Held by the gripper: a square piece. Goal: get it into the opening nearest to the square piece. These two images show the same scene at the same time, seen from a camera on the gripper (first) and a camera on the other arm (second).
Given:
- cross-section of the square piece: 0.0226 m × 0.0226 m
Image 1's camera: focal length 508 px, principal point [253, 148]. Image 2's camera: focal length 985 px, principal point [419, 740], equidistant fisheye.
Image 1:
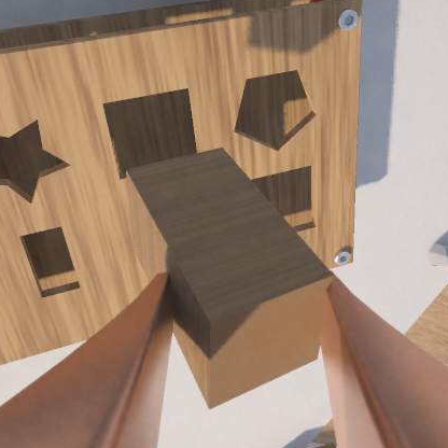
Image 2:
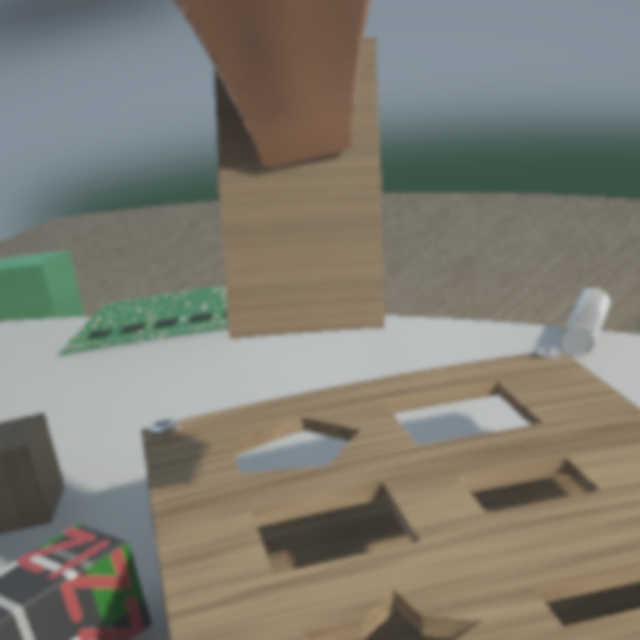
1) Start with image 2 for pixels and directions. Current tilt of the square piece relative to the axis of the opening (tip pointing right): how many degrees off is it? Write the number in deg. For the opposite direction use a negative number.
-5
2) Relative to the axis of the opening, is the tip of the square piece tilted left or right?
left
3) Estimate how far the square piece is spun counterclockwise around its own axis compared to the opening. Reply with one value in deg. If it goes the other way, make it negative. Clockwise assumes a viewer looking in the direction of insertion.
-5
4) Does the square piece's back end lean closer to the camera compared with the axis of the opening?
no
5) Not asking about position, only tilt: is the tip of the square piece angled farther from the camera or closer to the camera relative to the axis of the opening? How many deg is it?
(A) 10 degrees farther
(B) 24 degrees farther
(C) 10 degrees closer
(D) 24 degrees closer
C
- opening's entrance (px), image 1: [154, 134]
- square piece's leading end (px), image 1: [177, 198]
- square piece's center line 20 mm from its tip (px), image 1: [212, 253]
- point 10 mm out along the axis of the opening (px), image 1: [159, 149]
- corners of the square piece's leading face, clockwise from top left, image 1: [125, 169], [222, 147], [220, 222], [133, 248]
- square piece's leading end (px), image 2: [301, 325]
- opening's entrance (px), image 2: [331, 524]
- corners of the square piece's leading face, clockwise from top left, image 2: [227, 324], [363, 314], [385, 328], [229, 340]
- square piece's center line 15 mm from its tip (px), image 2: [296, 231]
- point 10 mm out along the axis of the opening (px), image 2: [323, 473]
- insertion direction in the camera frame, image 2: [0.08, 0.75, 0.66]
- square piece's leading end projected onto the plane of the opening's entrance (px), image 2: [330, 524]
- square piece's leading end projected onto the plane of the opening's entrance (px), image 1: [154, 133]
